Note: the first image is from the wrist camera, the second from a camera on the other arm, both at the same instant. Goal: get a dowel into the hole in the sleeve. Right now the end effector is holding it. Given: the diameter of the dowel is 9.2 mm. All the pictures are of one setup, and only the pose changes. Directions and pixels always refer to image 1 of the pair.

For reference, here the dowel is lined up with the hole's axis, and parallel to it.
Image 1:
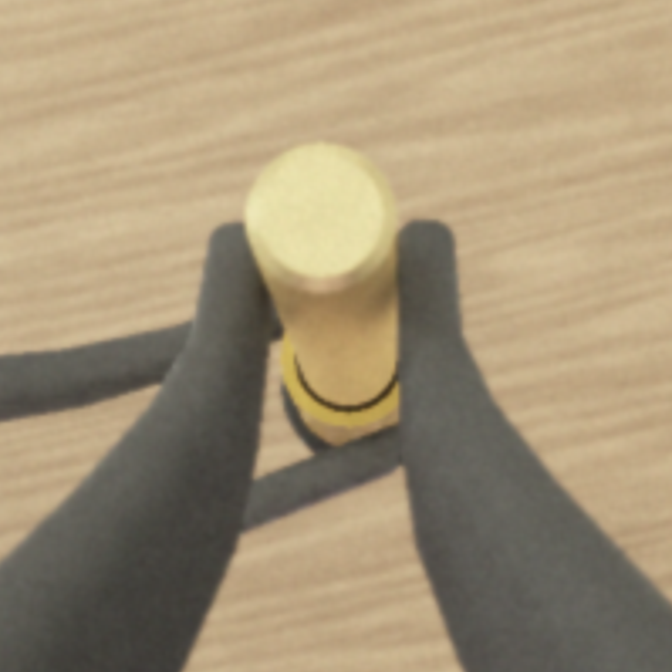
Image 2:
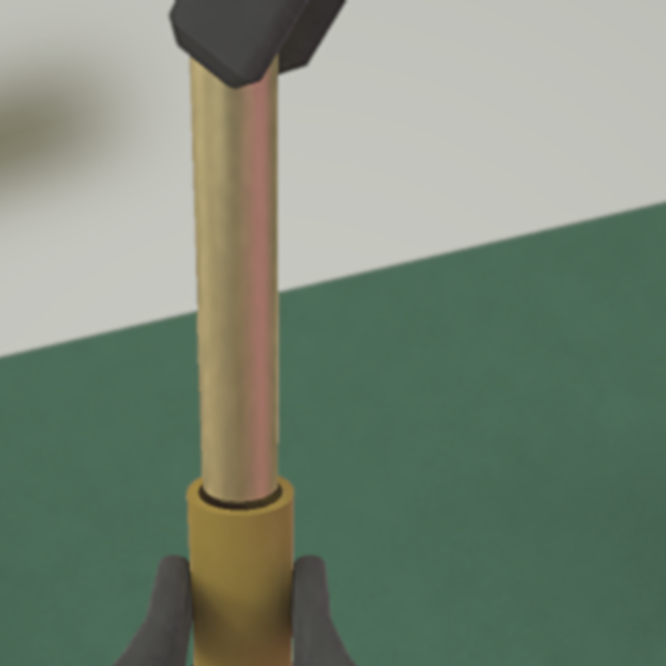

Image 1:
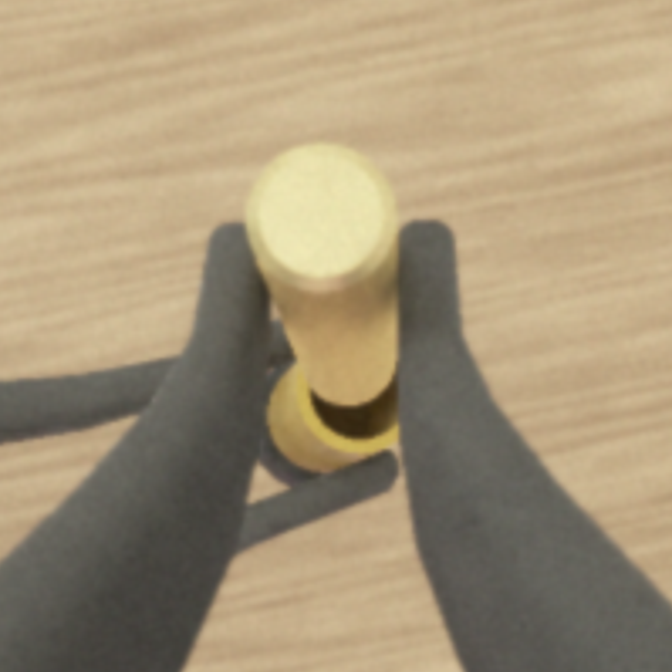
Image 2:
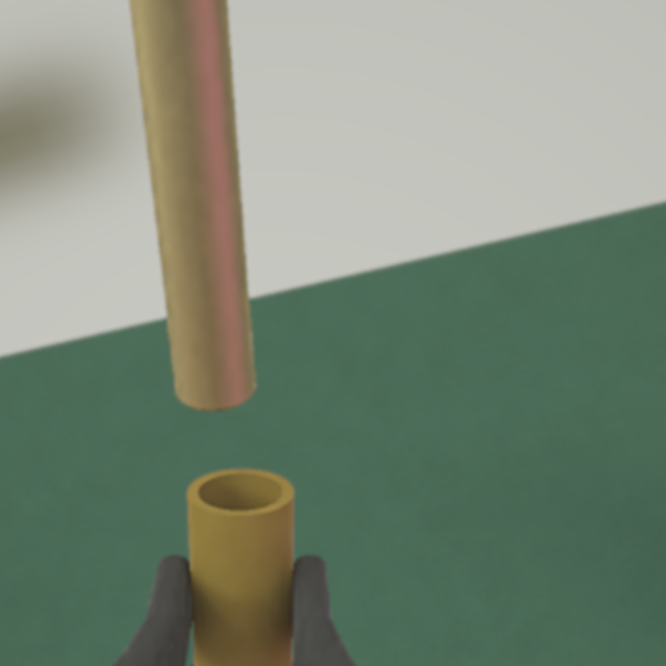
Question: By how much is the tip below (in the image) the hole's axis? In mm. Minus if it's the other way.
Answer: -1.5

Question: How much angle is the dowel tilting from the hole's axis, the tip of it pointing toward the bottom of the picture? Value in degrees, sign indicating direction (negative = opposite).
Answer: 0
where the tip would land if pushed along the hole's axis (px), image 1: [329, 374]
